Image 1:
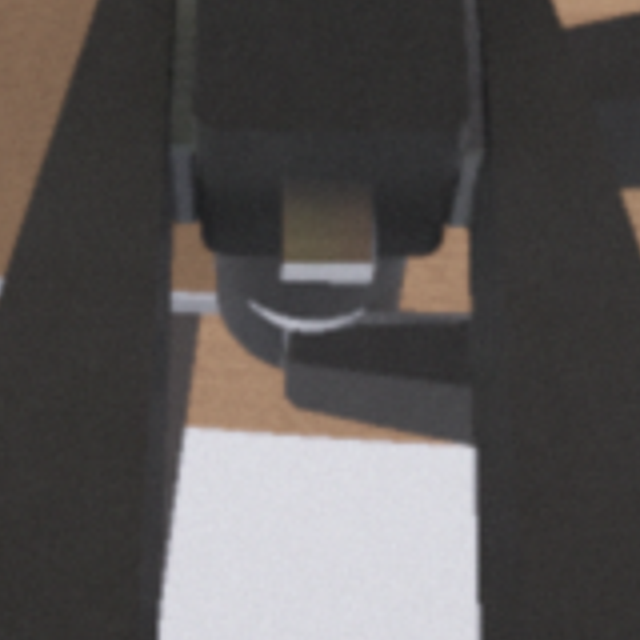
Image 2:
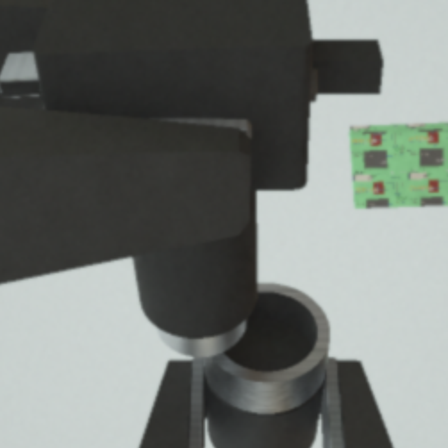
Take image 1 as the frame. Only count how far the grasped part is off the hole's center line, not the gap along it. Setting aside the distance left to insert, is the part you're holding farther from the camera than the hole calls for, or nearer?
Nearer
